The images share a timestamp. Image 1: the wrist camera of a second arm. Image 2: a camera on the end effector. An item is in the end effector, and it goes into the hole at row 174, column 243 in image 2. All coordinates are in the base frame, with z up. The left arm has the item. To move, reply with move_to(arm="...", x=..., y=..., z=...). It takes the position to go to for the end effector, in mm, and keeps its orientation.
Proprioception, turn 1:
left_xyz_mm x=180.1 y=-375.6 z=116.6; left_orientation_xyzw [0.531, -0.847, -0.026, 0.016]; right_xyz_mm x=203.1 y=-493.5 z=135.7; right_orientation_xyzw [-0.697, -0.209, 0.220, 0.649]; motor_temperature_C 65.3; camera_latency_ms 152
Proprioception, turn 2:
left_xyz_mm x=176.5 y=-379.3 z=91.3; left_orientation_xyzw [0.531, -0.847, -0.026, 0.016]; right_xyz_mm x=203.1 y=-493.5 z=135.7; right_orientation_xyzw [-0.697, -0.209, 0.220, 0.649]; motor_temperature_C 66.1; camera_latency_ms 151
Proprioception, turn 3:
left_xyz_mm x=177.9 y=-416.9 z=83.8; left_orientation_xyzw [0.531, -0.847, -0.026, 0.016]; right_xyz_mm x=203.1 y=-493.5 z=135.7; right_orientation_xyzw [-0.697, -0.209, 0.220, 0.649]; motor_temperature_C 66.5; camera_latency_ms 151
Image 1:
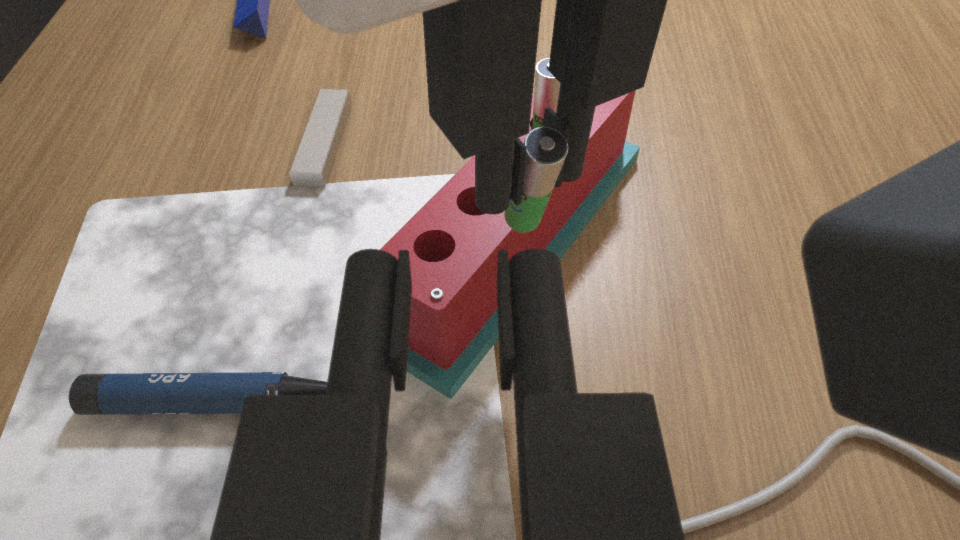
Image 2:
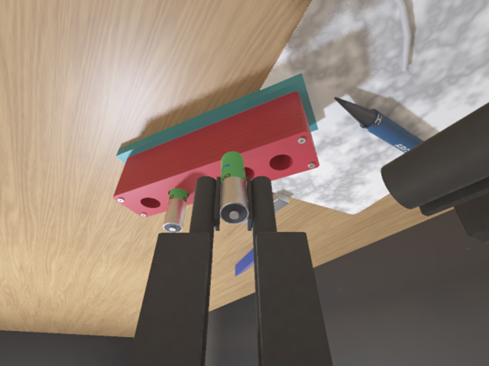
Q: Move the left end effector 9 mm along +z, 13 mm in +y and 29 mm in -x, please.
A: move_to(arm="left", x=148.9, y=-403.9, z=92.8)
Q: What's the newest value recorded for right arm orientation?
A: [-0.697, -0.209, 0.220, 0.649]
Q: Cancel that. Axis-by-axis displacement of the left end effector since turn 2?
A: x=1.4 y=-37.6 z=-7.5
